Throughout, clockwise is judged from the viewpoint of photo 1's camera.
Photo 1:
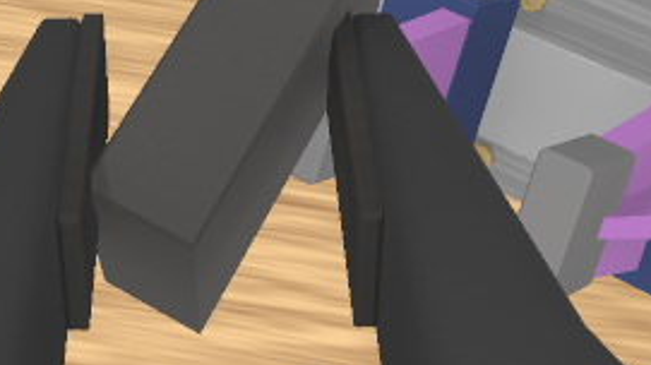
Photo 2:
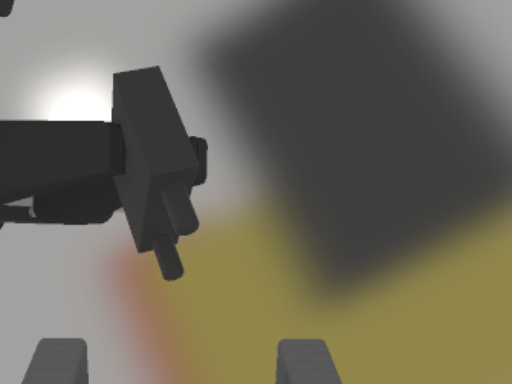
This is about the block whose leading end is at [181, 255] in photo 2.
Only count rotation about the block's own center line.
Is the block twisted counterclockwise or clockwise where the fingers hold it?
Clockwise
